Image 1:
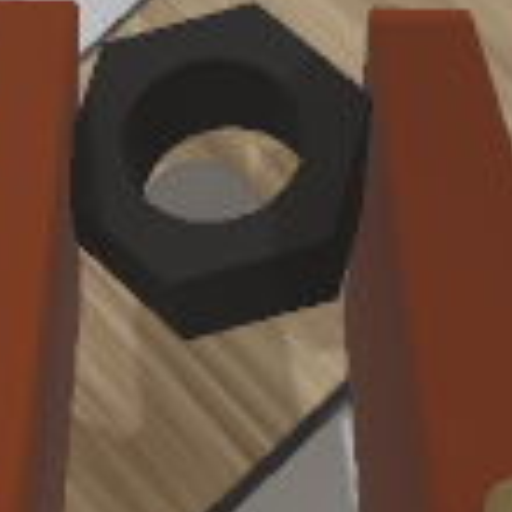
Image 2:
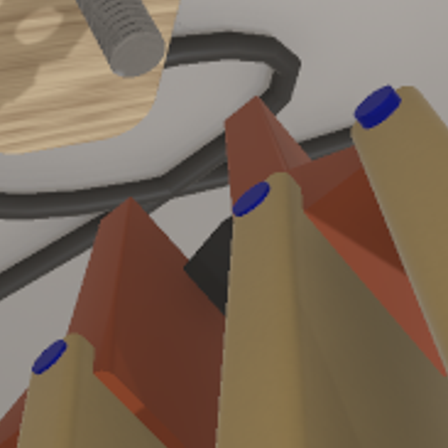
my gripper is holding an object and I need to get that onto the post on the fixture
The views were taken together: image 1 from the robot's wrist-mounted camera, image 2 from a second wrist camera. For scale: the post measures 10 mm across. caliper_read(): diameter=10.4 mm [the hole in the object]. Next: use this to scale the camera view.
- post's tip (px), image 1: [199, 220]
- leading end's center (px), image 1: [227, 205]
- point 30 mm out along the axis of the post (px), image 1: [219, 177]
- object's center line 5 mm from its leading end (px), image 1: [218, 166]
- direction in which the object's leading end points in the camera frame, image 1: [0.12, 0.43, 0.89]
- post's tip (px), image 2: [138, 56]
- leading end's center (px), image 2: [228, 234]
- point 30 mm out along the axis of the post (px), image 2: [214, 196]
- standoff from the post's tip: 38 mm
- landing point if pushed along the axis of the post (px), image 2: [129, 49]
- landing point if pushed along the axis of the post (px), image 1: [200, 254]
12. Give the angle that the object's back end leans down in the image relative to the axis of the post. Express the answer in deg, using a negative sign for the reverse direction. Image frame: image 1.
-20.5
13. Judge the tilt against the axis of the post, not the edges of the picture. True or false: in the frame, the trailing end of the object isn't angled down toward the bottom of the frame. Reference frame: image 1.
True
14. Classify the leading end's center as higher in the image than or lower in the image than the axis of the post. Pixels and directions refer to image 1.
lower
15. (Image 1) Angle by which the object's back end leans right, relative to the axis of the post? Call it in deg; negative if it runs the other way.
-8.6
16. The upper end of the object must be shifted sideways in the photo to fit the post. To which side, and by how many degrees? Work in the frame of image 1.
Right, 8.6°
